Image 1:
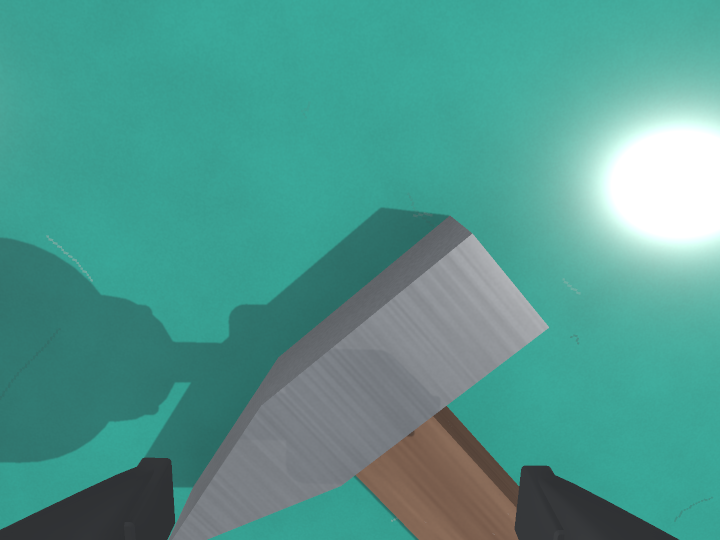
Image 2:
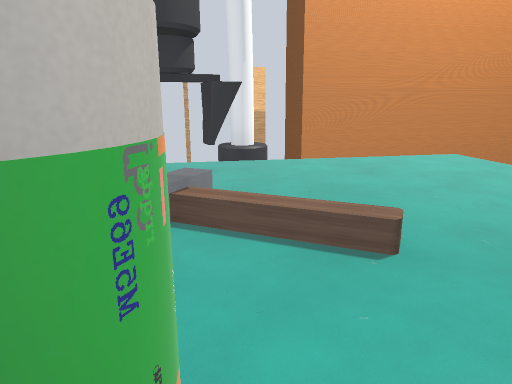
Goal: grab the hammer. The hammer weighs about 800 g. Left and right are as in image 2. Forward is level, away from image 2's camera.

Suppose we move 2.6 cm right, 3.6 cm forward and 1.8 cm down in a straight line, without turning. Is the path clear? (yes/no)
yes
